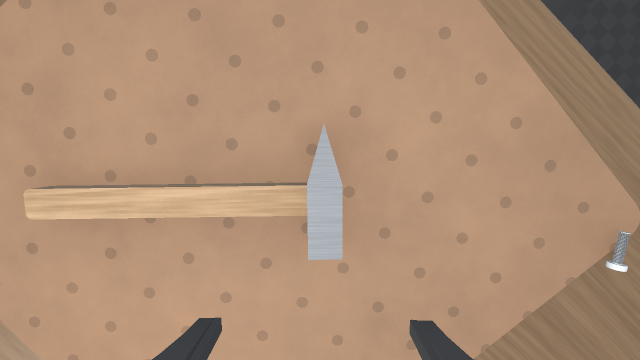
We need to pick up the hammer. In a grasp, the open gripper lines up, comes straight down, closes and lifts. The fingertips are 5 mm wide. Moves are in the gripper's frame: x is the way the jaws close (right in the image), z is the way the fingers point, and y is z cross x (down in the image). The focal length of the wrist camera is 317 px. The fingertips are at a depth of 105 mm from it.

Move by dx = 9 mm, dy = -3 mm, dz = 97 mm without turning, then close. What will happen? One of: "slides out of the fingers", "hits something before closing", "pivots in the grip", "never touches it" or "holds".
never touches it
